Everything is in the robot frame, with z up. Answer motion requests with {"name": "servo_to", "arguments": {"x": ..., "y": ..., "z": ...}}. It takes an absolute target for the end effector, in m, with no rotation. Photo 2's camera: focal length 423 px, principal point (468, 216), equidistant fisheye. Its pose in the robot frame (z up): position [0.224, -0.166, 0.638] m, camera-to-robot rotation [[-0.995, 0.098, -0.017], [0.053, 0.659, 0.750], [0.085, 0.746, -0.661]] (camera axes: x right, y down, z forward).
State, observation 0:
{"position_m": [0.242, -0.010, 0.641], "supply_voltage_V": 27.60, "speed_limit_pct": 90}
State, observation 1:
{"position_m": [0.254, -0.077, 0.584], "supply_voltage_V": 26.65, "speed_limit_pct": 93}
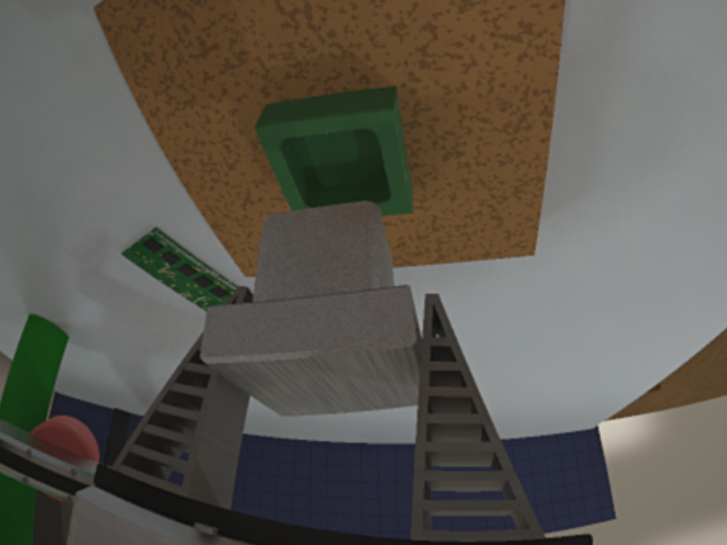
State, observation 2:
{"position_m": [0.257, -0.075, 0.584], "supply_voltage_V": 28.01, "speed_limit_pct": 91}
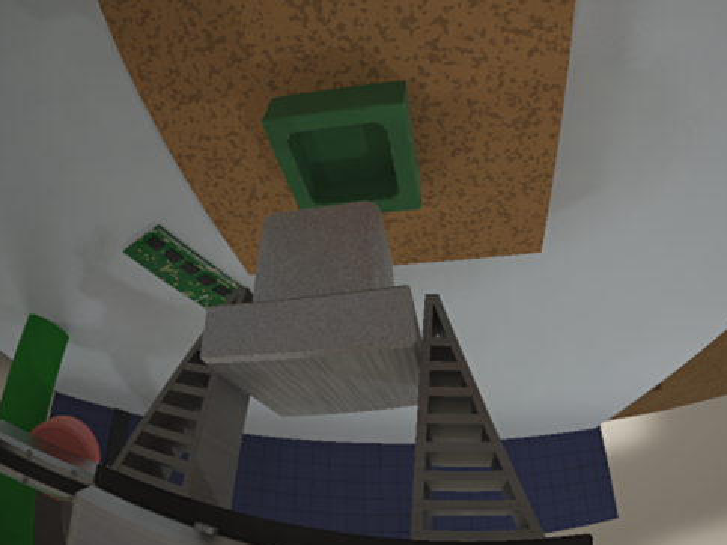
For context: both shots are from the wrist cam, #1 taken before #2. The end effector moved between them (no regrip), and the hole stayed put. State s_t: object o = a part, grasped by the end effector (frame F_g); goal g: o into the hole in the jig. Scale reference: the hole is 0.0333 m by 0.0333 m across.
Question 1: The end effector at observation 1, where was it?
[0.254, -0.077, 0.584]

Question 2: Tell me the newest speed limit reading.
91%

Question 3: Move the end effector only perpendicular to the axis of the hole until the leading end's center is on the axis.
{"name": "servo_to", "arguments": {"x": 0.256, "y": -0.077, "z": 0.584}}

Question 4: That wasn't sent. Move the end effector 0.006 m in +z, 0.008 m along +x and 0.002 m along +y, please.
{"name": "servo_to", "arguments": {"x": 0.265, "y": -0.073, "z": 0.590}}
